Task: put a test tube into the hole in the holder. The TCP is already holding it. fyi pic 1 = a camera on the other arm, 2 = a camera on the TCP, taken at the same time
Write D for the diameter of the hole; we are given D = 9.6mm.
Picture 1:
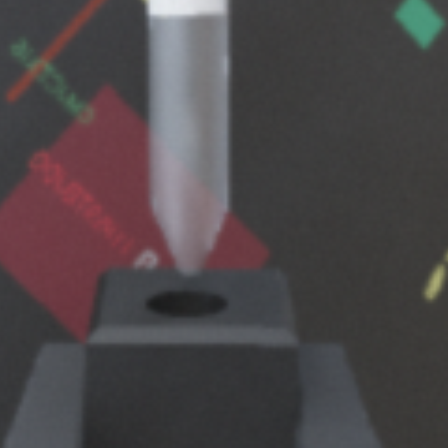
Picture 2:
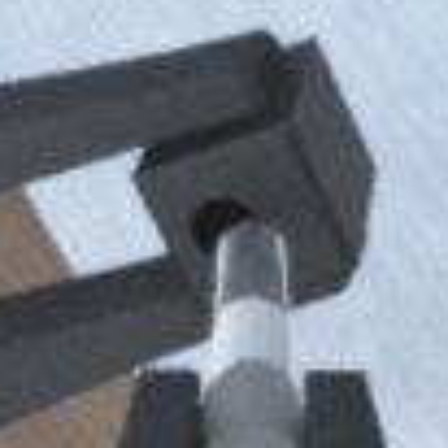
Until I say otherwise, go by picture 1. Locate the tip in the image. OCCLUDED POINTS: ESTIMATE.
(190, 273)
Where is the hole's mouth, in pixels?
(186, 303)
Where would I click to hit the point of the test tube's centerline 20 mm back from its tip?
(189, 104)
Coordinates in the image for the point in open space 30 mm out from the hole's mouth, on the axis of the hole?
(186, 47)
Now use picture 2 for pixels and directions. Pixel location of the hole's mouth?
(224, 228)
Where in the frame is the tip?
(252, 229)
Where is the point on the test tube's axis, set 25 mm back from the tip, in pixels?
(252, 311)
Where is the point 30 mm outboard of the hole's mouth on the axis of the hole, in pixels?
(186, 342)
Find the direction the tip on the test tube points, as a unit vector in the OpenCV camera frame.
[0.02, -0.33, 0.94]
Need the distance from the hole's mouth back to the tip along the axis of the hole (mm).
2.2
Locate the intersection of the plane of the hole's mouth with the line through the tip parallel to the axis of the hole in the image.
(254, 222)
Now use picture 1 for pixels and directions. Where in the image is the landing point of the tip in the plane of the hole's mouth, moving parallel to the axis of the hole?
(190, 291)
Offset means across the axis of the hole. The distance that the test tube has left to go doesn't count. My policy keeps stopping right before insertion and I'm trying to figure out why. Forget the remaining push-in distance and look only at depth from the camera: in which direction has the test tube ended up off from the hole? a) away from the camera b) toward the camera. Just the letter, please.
a
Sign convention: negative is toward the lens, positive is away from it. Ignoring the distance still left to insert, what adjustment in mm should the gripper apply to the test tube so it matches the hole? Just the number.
-4.4
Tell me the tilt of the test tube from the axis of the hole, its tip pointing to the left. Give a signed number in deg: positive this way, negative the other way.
-1
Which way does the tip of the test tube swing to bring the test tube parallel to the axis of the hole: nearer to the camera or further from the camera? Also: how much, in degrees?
9° further
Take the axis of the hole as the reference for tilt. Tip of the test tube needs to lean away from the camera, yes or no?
Yes
